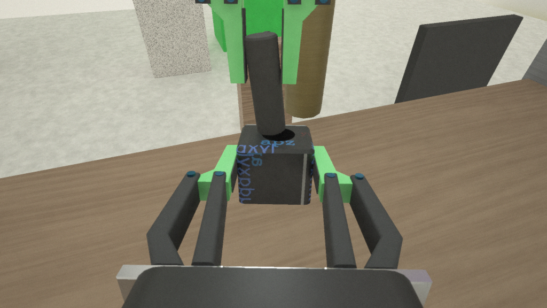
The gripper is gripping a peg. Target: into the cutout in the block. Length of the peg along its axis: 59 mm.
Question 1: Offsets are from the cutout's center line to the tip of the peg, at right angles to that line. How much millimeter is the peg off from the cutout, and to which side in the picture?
4.7 mm to the left

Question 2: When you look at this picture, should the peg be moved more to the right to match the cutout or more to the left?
right

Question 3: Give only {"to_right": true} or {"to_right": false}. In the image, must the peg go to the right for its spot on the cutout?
{"to_right": true}

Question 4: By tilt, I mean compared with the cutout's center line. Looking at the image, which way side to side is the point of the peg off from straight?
Right

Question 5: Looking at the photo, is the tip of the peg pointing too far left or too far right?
It's pointing too far right.

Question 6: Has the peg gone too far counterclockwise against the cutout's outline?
No

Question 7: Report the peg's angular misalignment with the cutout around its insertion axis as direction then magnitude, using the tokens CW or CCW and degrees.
CW 16

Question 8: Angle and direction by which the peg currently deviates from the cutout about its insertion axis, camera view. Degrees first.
16° clockwise

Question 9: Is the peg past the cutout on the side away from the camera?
Yes

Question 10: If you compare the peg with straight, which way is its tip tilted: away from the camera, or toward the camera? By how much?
Away from the camera, 4 degrees

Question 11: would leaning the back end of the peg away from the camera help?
yes
